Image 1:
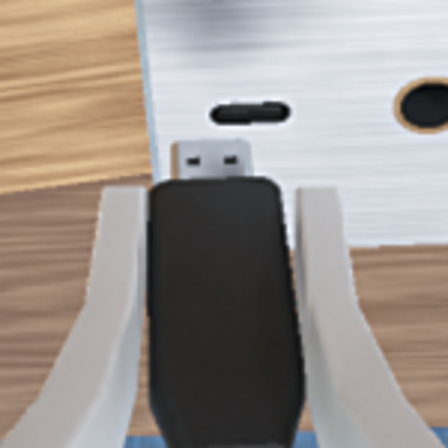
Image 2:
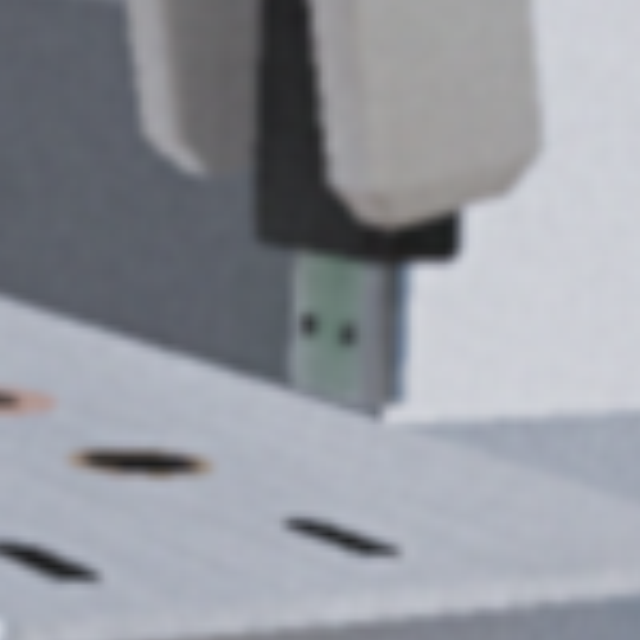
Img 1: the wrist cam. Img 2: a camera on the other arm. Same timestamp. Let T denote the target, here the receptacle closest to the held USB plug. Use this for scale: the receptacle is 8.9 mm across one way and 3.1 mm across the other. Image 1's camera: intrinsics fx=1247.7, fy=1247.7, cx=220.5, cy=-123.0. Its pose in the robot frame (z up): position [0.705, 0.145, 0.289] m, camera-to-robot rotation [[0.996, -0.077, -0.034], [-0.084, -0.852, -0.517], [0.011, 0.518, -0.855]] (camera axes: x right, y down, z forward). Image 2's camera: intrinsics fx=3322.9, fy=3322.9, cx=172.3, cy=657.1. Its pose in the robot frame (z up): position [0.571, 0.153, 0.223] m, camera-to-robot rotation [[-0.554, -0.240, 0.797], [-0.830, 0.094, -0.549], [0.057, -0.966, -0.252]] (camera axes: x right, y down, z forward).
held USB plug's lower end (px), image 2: (347, 397)

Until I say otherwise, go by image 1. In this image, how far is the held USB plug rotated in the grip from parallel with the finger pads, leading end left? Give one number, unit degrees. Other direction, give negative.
3

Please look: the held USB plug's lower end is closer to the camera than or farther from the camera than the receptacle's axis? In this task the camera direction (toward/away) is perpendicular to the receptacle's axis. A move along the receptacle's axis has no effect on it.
closer

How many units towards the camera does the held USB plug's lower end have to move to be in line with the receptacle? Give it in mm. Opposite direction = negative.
-3.1
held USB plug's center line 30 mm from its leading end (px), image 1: (228, 405)
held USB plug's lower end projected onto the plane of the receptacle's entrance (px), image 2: (335, 561)

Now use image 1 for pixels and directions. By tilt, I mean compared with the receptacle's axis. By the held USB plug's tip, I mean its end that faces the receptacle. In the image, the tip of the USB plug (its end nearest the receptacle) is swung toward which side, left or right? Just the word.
left

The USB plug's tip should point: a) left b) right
b
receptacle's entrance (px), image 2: (339, 538)
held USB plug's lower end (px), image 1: (210, 146)
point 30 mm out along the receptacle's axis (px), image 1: (260, 345)
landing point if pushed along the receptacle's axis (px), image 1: (209, 93)
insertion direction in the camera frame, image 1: [-0.01, -0.52, 0.86]
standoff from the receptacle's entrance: 8.2 mm
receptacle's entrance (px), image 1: (250, 113)
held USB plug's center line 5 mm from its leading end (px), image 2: (352, 294)

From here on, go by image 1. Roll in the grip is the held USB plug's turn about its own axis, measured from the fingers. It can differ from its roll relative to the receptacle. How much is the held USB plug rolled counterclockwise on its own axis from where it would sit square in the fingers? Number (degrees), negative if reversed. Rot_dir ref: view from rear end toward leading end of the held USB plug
0

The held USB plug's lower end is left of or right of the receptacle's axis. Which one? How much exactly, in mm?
left, 4.3 mm

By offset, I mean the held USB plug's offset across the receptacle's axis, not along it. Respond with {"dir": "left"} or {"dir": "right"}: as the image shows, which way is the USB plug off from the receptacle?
{"dir": "left"}

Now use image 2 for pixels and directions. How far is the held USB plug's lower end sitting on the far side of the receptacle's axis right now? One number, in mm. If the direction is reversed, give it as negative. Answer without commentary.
-5.3

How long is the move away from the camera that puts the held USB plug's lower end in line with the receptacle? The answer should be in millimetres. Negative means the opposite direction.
5.3
